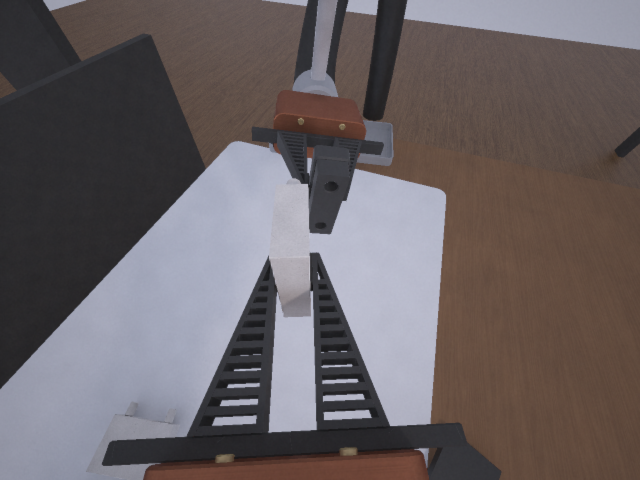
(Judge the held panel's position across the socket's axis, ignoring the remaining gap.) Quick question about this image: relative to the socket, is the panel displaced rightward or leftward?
It's displaced leftward.

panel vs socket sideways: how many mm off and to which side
18 mm, left

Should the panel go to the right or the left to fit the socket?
It should go to the right.

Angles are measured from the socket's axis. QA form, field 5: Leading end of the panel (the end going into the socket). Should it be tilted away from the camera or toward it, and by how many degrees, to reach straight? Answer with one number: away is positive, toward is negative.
-5°

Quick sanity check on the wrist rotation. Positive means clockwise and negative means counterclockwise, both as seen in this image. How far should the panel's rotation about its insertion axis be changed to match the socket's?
8°

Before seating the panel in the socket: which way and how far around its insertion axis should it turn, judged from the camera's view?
clockwise 8°

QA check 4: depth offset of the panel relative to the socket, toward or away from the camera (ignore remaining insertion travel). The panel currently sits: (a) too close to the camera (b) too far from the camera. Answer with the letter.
a

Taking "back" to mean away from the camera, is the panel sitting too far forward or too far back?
too far forward
